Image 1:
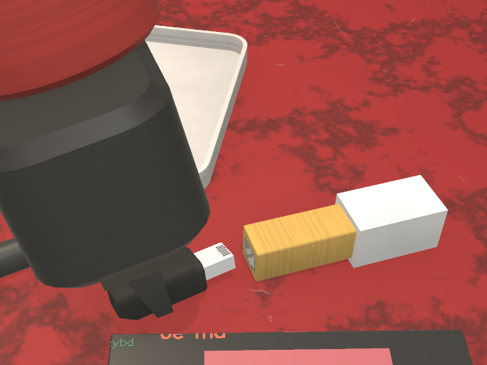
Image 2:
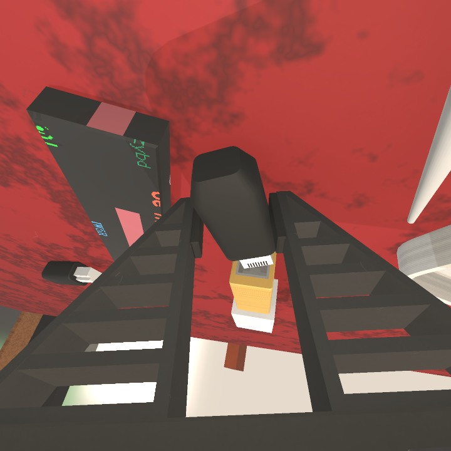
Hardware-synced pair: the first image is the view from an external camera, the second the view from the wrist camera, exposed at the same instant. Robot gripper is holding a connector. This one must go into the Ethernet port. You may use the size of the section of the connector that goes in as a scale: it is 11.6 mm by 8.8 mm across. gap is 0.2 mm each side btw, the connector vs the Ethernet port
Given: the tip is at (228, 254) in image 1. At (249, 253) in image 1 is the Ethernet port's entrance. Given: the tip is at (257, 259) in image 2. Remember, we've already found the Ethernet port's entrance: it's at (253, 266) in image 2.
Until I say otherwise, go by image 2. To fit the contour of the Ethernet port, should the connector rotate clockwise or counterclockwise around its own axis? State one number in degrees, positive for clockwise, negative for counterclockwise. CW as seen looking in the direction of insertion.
+13
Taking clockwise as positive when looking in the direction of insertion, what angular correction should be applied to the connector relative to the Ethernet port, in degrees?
13°
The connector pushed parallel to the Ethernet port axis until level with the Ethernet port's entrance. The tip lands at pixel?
(258, 267)
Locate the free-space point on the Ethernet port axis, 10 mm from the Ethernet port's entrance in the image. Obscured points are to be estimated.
(252, 257)
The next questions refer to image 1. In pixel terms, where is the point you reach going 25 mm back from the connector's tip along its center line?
(175, 277)
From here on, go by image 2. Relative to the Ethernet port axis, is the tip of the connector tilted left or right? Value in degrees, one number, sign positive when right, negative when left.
+10
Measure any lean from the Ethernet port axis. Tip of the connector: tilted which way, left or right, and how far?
10° to the right
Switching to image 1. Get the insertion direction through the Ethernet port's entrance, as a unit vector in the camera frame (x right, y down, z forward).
[0.95, -0.20, 0.24]
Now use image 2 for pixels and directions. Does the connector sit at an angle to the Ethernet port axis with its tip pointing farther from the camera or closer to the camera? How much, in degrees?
3° closer
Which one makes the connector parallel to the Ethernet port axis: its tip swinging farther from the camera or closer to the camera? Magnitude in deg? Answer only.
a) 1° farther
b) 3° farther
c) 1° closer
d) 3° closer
b
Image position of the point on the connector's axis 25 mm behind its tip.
(243, 225)
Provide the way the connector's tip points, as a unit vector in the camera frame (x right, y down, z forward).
[0.28, 0.53, 0.80]
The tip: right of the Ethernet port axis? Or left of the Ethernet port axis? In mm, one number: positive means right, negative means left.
+2.1
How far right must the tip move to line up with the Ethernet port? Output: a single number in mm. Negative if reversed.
-2.1
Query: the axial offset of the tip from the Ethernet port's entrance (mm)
8.8
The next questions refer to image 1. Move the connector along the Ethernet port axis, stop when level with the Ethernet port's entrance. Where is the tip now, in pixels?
(248, 250)
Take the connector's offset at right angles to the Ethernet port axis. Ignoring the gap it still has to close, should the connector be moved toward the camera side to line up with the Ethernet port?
Yes
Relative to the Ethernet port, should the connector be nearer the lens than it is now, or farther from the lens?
Nearer
